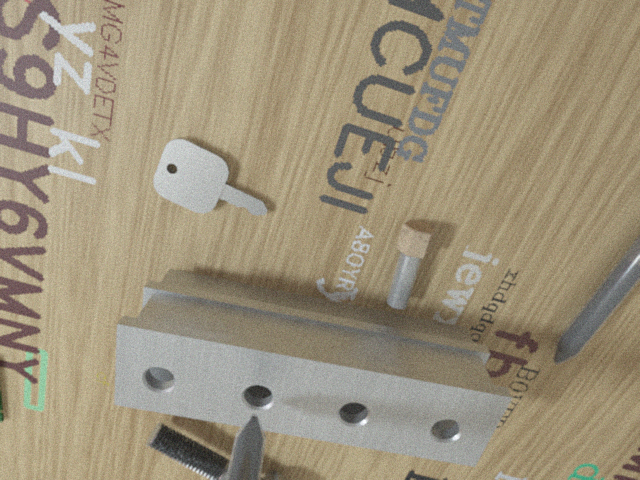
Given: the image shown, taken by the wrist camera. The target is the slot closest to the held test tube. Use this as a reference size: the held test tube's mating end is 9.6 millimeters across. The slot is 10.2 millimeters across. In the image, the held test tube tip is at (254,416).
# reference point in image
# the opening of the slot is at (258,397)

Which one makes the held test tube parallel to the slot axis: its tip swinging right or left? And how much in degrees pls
0°
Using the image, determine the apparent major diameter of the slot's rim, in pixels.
29 px
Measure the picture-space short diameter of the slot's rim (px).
22 px
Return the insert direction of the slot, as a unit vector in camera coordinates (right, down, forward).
[0.02, -0.42, 0.91]
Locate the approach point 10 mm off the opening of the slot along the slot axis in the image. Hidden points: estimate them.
(253,420)
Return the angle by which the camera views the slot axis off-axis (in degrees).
45°
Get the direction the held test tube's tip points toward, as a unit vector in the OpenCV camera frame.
[0.01, -0.43, 0.90]
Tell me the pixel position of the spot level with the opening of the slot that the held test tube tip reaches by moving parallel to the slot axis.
(258,397)
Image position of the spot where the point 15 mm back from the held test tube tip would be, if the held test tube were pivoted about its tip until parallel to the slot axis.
(247,455)
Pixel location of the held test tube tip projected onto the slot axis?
(254,416)
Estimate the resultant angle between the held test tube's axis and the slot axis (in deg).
0°
